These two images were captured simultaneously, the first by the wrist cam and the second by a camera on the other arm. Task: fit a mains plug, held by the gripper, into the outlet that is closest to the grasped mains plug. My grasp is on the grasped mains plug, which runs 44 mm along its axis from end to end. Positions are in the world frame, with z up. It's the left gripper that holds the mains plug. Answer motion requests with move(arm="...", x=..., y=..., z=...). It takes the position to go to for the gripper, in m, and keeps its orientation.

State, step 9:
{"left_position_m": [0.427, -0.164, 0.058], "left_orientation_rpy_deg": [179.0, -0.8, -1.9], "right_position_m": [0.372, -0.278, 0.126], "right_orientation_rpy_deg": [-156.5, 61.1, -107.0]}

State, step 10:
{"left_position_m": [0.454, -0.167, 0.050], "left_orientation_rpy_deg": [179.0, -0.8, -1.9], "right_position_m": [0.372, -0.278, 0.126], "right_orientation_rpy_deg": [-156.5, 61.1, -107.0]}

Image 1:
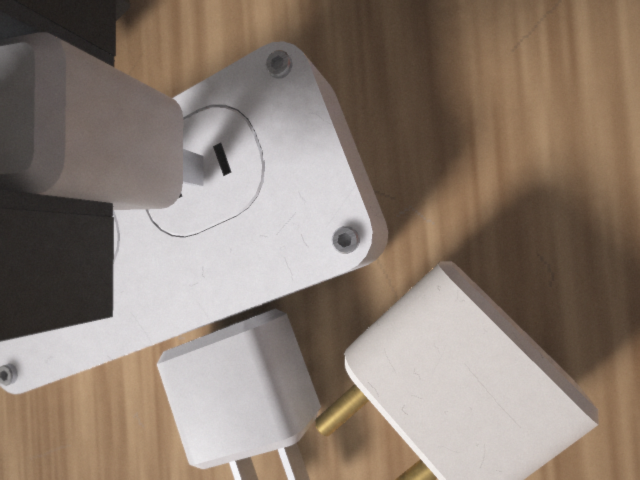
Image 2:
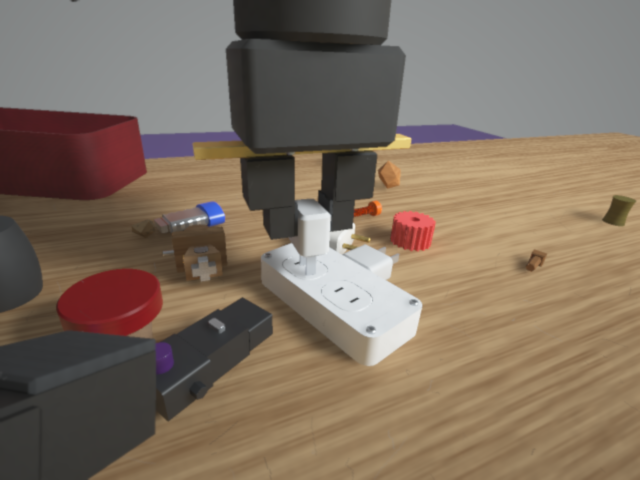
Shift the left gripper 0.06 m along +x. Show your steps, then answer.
Now at [0.454, -0.167, 0.050]
Move by [0.060, 0.000, 0.000]
x: 0.454 + 0.060 = 0.514
y: -0.167 + 0.000 = -0.167
z: 0.050 + 0.000 = 0.050
So: move(arm="left", x=0.514, y=-0.167, z=0.050)
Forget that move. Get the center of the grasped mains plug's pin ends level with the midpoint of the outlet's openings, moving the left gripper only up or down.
move(arm="left", x=0.454, y=-0.167, z=0.049)
